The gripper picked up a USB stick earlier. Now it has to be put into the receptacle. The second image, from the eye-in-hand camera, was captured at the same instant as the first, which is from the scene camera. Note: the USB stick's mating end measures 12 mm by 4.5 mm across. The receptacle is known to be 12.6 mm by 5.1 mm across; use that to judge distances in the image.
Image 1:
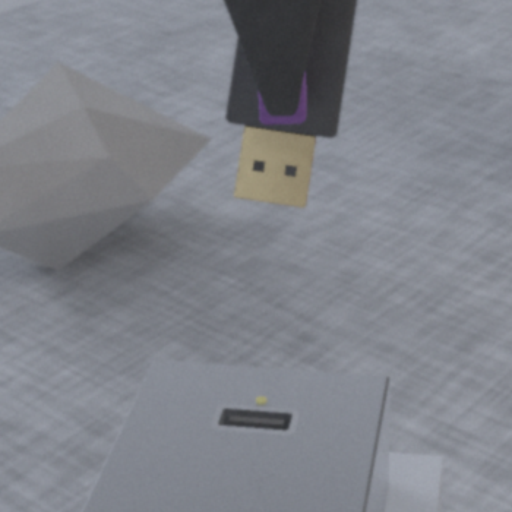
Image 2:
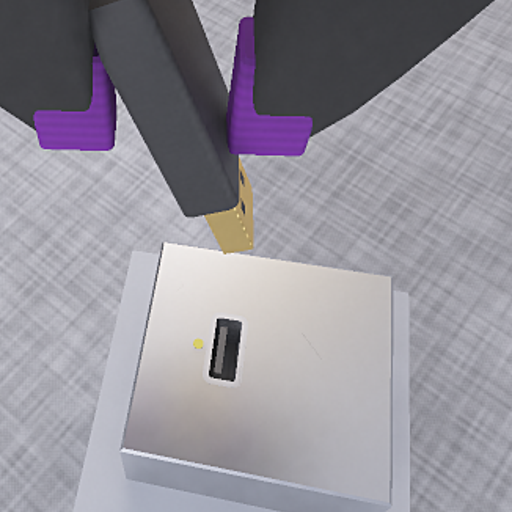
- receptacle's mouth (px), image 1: (255, 419)
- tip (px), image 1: (269, 201)
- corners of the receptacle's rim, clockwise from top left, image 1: (223, 408), (293, 413), (288, 431), (217, 425)
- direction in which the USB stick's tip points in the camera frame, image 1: [-0.15, 0.99, -0.04]
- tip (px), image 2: (238, 220)
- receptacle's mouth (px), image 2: (225, 348)
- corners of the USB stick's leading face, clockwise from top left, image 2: (224, 194), (252, 188), (254, 250), (223, 255)
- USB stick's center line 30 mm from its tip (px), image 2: (165, 62)
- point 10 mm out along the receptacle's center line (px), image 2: (229, 328)
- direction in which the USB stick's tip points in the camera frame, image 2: [0.41, 0.63, 0.66]
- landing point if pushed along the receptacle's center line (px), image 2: (220, 332)
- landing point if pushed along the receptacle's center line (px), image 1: (275, 416)

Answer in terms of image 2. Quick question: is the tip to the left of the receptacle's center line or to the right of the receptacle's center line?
left

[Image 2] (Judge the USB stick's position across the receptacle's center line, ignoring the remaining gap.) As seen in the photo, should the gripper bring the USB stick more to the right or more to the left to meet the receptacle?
It should bring it more to the right.

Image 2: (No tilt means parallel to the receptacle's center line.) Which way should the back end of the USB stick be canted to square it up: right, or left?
It should be canted right.

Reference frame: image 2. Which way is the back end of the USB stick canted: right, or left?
It's canted left.

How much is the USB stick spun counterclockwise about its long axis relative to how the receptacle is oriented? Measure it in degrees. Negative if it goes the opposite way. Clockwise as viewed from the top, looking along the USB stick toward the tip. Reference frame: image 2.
+8

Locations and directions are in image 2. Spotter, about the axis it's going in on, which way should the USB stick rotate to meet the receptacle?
Clockwise

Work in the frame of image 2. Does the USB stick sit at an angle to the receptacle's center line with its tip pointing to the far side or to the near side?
near side

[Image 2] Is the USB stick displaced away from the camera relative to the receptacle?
Yes

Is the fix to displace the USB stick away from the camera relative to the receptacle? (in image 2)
No
